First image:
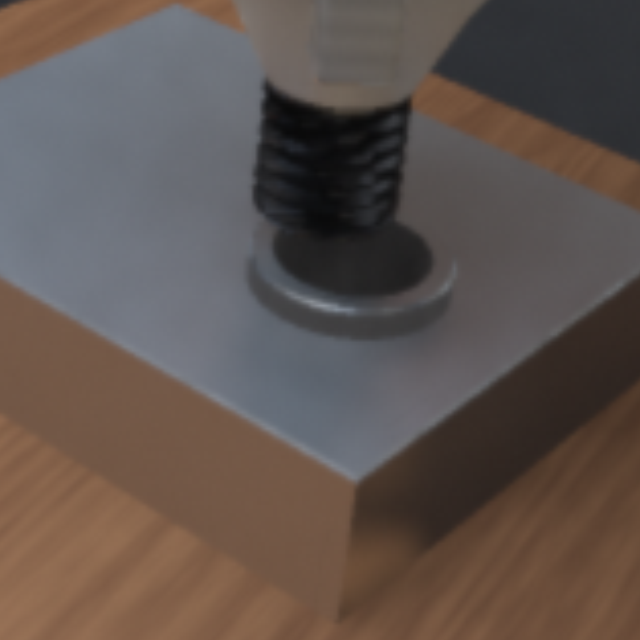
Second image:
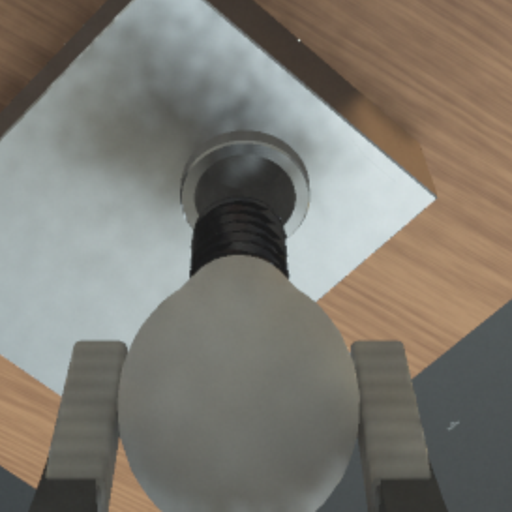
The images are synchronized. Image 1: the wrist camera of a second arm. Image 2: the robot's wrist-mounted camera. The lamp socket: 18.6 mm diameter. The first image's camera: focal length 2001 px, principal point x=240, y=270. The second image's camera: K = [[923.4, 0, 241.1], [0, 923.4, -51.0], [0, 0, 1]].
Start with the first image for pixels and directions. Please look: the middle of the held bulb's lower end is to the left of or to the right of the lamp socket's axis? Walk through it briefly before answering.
Leading end at x=324, y=206, lamp socket at x=352, y=252
Gap along the axis ≈ 5.3 mm
Pushed straight in, it lands at x=320, y=245
Its miss has a component of 33.3 px to the left
Scale that way ≈ 8.75 px/mm
Offset = 33.3 / 8.75 = 3.8 mm
Answer: Left
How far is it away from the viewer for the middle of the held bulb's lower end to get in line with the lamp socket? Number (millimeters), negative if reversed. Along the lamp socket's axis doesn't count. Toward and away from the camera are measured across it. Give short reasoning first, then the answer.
The first image: leading end at x=324, y=206, lamp socket at x=352, y=252
The second image: leading end at x=239, y=233, lamp socket at x=245, y=198
Let g be the gap along the axis, d the offset away from the first image's camera, and s the offset to the right in the first image
s ≈ -3.8 mm
In the first image it looks 4.7 mm out along the axis: 0.85 g + 0.53 d + 0.01 s = 4.7
In the second image it looks -1.1 mm across the axis (right is positive): -0.99 d + 0.16 s = -1.1
Solving: g = 5.3 mm, d = 0.5 mm
Answer: -0.5
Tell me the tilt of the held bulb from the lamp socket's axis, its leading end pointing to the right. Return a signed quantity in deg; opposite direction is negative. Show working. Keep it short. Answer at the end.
Leading end at x=324, y=206
10 mm back along its center line: x=333, y=128
If it were straight, that would be at x=333, y=128
The difference has a component of 0.0 px to the right
At about 9.06 px/mm, that's 0.0 / 9.06 = 0.0 mm
Its back end leans asin(0.0 / 10) = 0° that way
Answer: 0
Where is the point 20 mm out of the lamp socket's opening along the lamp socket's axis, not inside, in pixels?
x=372, y=96
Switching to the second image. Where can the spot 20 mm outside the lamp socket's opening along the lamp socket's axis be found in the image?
x=245, y=270
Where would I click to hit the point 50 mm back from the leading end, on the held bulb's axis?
x=238, y=477
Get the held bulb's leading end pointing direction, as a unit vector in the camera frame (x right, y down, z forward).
[0.00, -0.33, 0.94]
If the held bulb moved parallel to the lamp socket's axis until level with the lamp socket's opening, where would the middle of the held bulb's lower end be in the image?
x=239, y=215
